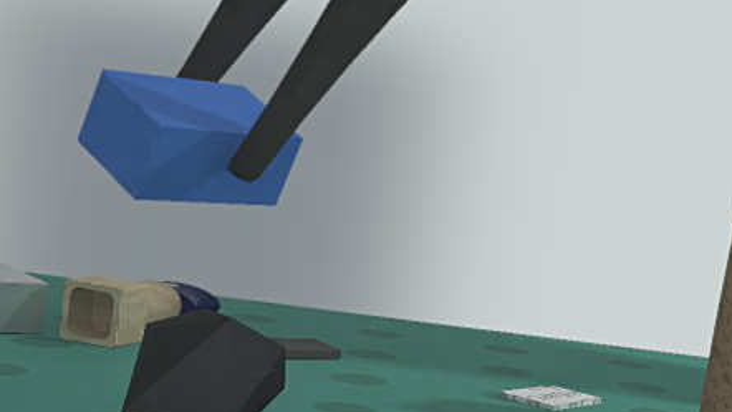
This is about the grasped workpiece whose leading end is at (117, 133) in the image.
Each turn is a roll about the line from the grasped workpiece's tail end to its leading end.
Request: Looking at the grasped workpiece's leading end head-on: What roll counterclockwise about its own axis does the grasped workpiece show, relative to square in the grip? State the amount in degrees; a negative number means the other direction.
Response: -16.2
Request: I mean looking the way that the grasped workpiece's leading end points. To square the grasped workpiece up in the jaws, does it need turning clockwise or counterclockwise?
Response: Clockwise
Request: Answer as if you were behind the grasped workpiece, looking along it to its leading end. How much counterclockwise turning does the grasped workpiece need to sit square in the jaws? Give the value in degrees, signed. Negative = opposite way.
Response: -16.2
